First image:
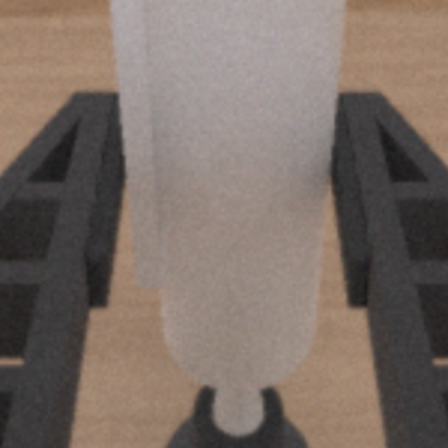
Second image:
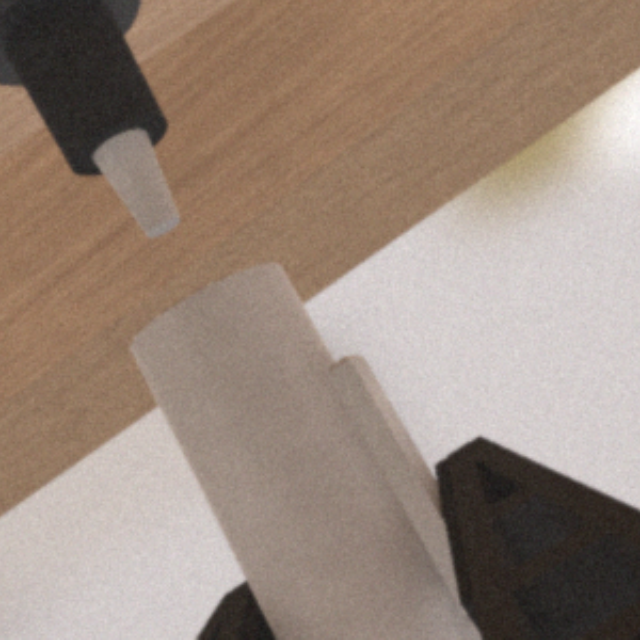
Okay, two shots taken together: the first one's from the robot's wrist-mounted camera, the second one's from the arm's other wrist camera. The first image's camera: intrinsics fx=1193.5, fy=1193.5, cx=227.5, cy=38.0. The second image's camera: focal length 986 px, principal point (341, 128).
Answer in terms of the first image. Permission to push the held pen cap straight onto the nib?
Yes. It's lined up and straight, so guide it straight on.
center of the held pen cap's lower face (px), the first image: (239, 323)
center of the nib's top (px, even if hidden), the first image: (238, 367)
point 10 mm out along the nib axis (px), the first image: (239, 319)
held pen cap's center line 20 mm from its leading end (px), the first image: (240, 209)
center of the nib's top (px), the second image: (164, 227)
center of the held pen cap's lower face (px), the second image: (206, 306)
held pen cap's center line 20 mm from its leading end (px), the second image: (308, 494)
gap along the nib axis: 9 mm
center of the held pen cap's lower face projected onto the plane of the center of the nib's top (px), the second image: (164, 227)
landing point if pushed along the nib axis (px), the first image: (238, 368)
